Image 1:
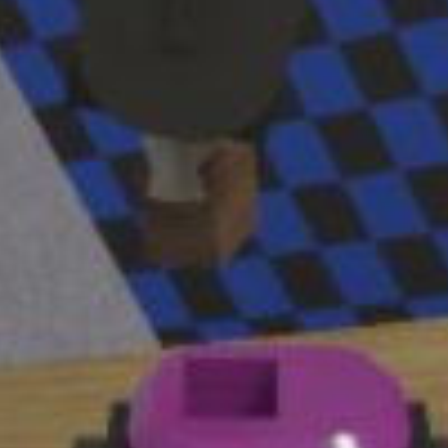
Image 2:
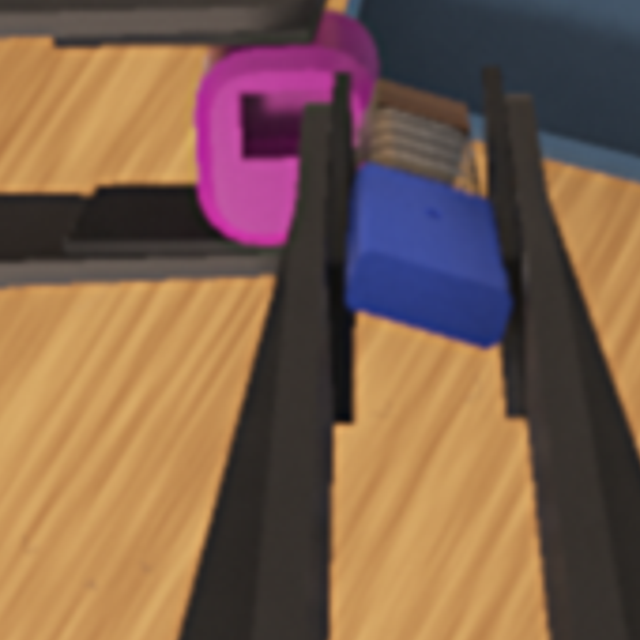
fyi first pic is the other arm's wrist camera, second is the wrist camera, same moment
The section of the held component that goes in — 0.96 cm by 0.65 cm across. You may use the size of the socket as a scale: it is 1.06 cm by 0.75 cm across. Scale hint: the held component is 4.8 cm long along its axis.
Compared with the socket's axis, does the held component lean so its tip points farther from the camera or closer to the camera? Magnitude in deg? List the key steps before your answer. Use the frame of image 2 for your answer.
Tip at (412, 120)
30 mm back along its center line: (421, 220)
If it were straight, that would be at (421, 243)
The difference has a component of 22.7 px closer to the camera
At about 11.04 px/mm, that's 22.7 / 11.04 = 2.1 mm
Its rear end leans asin(2.1 / 30) = 4° that way, so its tip points farther from the camera
Answer: 4° farther

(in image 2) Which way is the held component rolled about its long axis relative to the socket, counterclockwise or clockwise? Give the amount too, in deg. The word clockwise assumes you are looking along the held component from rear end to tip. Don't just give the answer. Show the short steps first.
Across its tip, its midline runs from (369, 107) to (454, 133)
Matched to the socket, that would run from (368, 122) to (456, 118)
So it's rolled about 19° clockwise
Answer: 19° clockwise

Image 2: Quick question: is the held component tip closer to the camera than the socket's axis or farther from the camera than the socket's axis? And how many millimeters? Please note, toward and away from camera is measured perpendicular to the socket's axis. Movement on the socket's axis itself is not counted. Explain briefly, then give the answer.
Image 2: tip at (412, 120), socket at (289, 124)
Image 1: tip at (203, 244), socket at (229, 387)
Let g be the gap along the axis, d the offset away from image 2's camera, and s the offset to the right in image 2
s ≈ 12.9 mm
In image 2 it looks -1.8 mm out along the axis: 0.35 g + 0.93 d - 0.08 s = -1.8
In image 1 it looks 11.7 mm out along the axis: 0.9 g - 0.04 d + 0.44 s = 11.7
Solving: g = 6.5 mm, d = -3.3 mm
Answer: 3.3 mm closer

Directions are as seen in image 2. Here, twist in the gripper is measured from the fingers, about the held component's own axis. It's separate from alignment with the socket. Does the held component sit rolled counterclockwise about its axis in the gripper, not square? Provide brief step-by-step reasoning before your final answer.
Across its tip, its midline runs from (369, 107) to (454, 133)
Square in the fingers, that would run from (368, 122) to (456, 118)
So it's rolled about 19° clockwise
Answer: no

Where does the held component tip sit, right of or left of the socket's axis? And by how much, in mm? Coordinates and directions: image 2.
12.9 mm right
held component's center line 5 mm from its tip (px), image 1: (199, 188)
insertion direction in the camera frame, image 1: [0.00, 0.97, 0.25]
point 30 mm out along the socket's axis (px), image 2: (276, 244)
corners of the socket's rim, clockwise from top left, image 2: (238, 93), (337, 89), (340, 156), (241, 160)
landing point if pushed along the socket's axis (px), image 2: (410, 98)
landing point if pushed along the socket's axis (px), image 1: (204, 316)
